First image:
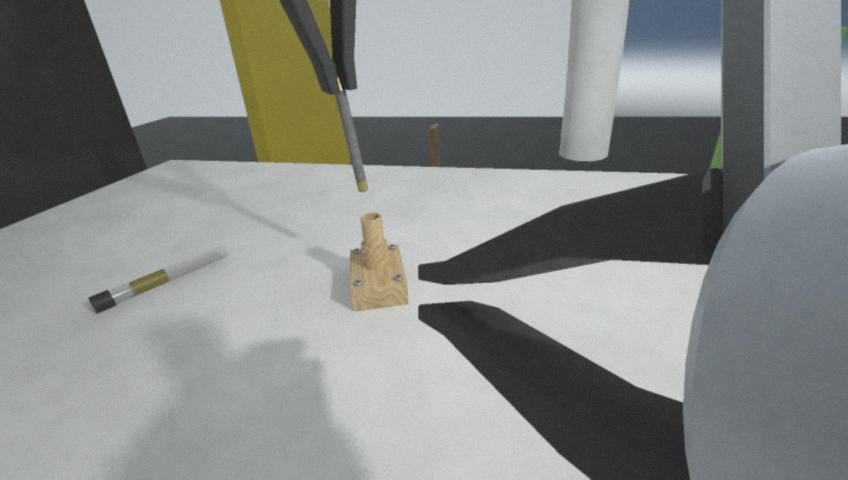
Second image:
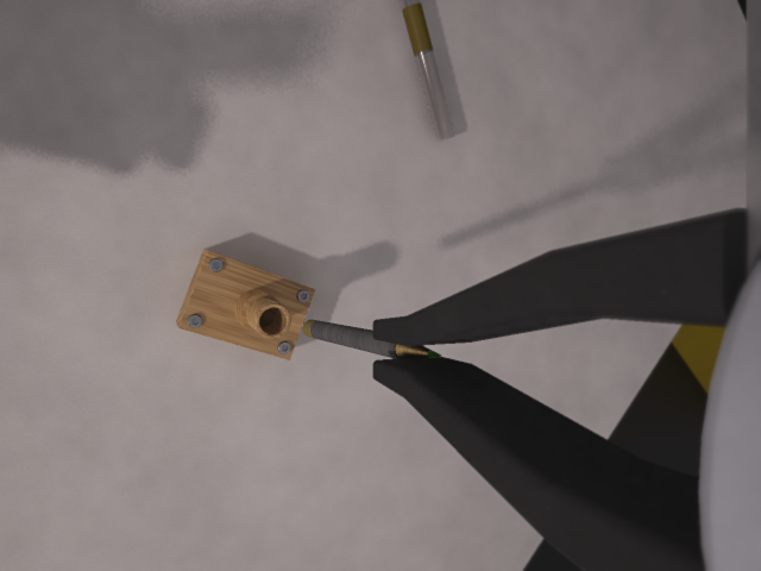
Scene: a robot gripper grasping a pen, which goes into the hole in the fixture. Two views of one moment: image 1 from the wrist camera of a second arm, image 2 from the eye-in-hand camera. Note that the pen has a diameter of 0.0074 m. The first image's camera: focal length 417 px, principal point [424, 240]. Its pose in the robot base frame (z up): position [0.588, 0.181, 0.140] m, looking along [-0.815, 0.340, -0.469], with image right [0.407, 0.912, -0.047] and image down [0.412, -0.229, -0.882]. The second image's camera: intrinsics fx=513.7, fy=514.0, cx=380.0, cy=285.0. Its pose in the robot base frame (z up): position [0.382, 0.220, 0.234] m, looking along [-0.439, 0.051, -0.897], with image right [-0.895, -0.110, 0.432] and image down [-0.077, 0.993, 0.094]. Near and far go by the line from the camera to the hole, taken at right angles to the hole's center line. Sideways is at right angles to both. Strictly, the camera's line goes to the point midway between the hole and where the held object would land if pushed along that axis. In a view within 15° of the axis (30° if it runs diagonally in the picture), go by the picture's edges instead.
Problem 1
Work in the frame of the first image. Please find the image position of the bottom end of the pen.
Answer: [363, 191]
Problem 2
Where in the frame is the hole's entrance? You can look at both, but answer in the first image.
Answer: [370, 216]
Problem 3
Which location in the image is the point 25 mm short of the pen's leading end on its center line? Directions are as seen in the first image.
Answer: [355, 156]
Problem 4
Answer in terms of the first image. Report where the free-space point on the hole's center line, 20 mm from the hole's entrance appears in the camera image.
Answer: [367, 190]
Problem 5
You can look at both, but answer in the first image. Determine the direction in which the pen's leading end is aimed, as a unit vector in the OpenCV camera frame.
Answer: [0.16, 0.90, 0.41]
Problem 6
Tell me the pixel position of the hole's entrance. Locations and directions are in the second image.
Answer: [273, 321]
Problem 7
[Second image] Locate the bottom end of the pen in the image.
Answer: [309, 328]
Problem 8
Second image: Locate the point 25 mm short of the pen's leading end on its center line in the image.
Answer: [337, 334]
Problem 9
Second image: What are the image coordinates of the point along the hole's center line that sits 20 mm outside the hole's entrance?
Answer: [286, 329]
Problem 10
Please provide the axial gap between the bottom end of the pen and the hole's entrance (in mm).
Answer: 15.5 mm
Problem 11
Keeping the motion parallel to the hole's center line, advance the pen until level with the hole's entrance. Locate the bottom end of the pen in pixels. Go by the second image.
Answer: [299, 322]
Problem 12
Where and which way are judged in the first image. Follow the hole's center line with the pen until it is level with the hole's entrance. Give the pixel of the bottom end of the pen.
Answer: [366, 210]
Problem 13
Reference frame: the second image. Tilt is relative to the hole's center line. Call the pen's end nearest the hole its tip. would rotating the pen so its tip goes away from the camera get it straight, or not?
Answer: yes
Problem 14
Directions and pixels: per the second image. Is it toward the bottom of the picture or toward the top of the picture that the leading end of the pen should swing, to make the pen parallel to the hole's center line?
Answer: up
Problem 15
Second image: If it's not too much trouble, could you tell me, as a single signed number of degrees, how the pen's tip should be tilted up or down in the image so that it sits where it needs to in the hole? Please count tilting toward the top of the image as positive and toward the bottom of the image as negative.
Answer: +6.8°
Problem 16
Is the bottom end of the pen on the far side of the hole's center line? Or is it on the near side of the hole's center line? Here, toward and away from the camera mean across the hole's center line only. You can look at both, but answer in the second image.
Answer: far side
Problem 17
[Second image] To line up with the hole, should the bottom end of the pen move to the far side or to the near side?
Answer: near side
